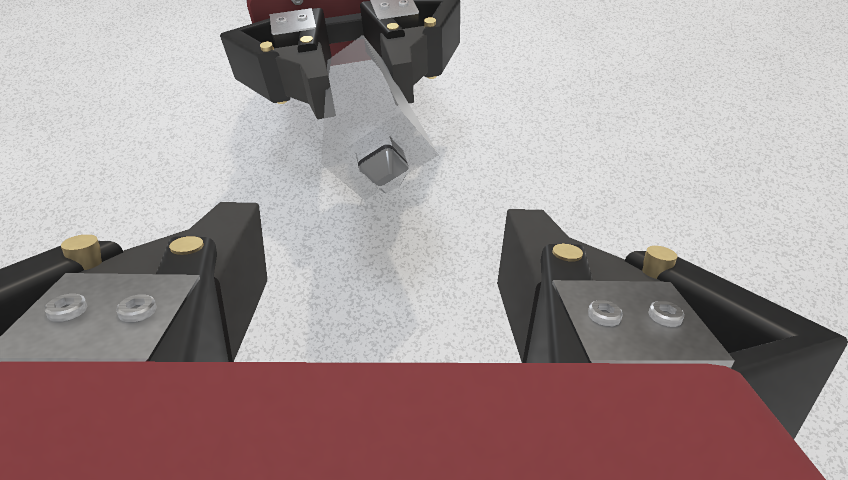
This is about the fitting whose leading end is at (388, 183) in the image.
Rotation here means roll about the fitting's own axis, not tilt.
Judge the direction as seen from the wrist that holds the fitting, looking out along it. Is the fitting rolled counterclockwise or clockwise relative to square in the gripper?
clockwise
